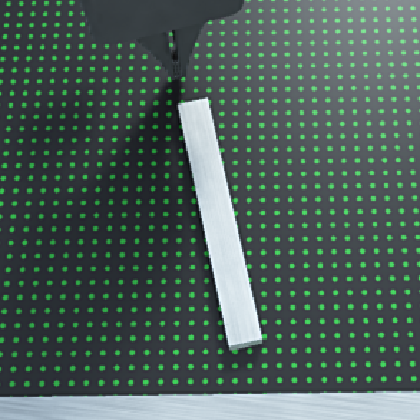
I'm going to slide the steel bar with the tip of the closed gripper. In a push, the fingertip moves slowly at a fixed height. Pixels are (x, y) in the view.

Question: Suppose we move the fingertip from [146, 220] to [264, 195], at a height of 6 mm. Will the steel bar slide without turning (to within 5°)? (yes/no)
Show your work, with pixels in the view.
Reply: In the view, it goes mostly right.
The center of mass is at [218, 218].
The push's line passes above the center of mass.
Pushing right, above the center of mass, turns it clockwise.
Answer: no
